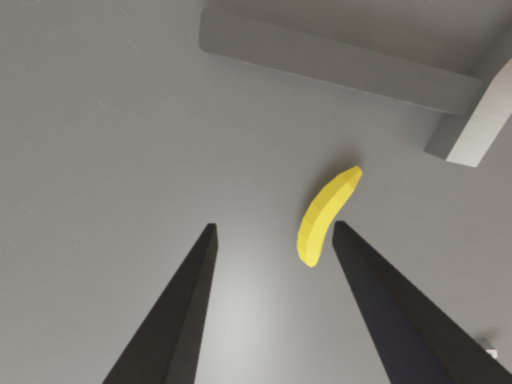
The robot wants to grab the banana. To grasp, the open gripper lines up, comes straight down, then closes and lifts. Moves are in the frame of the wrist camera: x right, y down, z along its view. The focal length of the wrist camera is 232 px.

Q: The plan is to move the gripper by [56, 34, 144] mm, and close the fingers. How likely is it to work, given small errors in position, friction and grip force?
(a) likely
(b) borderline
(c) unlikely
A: a

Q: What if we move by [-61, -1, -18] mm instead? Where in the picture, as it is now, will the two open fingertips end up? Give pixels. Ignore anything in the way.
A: [66, 238] and [204, 235]

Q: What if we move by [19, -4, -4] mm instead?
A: [256, 227] and [375, 224]

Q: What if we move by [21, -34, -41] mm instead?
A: [261, 153] and [439, 150]

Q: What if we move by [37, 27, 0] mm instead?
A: [291, 287] and [406, 284]
